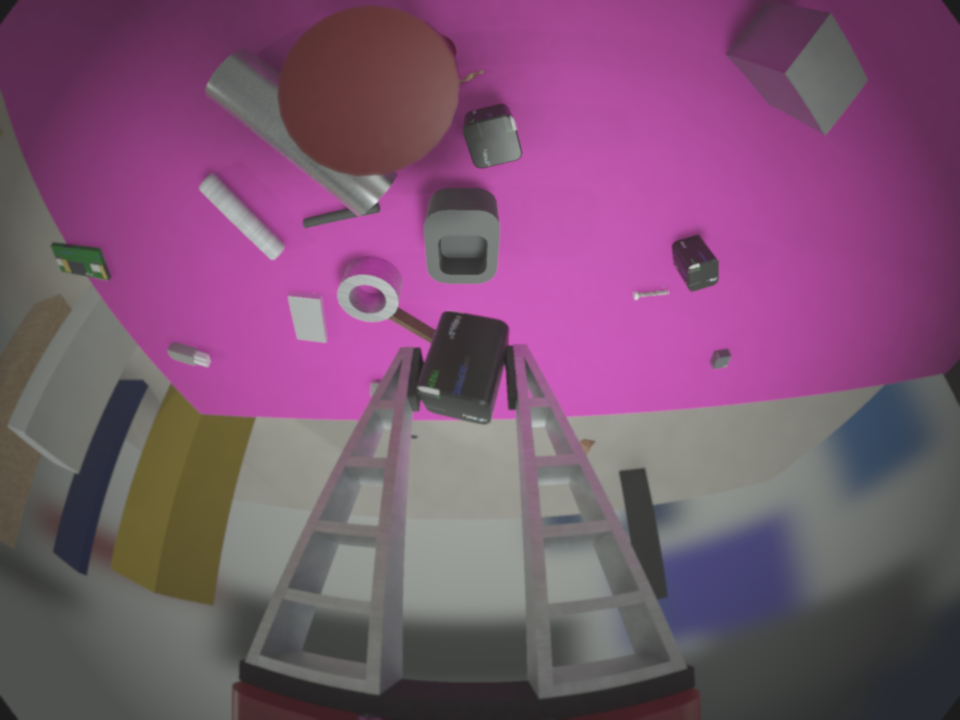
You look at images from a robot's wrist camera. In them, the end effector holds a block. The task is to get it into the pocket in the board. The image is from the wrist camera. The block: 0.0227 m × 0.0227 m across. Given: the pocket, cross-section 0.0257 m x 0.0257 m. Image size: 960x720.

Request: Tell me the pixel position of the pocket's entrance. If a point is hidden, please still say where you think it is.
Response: (462, 255)
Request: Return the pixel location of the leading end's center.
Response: (476, 331)
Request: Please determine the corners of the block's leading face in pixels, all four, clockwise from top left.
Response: (442, 308), (507, 320), (506, 352), (450, 341)
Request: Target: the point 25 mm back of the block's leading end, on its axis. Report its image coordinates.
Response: (456, 399)
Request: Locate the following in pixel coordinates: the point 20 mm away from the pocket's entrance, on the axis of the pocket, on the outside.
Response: (462, 279)
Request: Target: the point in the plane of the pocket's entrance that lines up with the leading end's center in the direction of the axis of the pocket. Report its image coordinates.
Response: (475, 220)
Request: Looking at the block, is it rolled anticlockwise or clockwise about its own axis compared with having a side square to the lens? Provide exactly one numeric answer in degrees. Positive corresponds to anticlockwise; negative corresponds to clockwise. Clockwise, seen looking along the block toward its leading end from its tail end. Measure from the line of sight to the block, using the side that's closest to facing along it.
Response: 11
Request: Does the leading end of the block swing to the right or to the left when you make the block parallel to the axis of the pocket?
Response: Left
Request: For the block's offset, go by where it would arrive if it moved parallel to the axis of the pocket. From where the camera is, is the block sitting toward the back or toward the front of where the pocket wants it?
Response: front
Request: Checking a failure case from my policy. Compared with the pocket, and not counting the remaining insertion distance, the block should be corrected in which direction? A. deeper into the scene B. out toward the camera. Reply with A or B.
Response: A
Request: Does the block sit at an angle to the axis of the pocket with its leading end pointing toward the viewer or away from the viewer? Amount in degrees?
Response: Toward, 13 deg
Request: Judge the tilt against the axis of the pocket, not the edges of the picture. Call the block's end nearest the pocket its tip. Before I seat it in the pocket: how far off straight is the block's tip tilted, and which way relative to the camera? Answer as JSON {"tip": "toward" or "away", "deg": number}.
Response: {"tip": "toward", "deg": 13}
